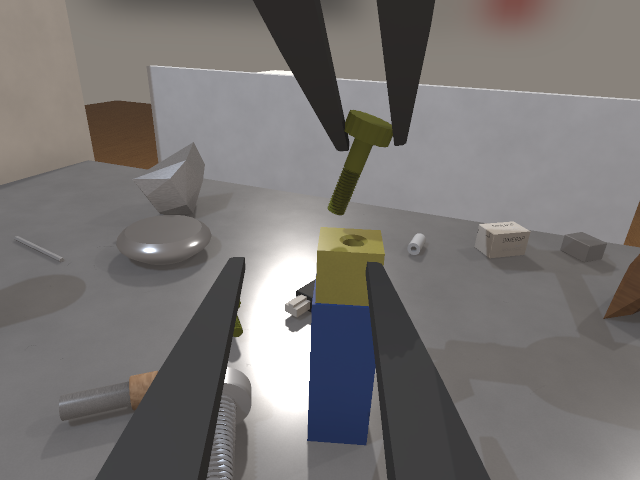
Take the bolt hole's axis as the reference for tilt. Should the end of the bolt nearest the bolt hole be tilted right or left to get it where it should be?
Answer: right

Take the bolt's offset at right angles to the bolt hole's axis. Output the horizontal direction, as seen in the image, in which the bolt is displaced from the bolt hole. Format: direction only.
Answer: left

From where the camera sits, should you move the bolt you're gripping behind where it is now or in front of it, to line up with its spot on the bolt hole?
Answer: In front

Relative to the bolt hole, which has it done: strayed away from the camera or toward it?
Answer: away
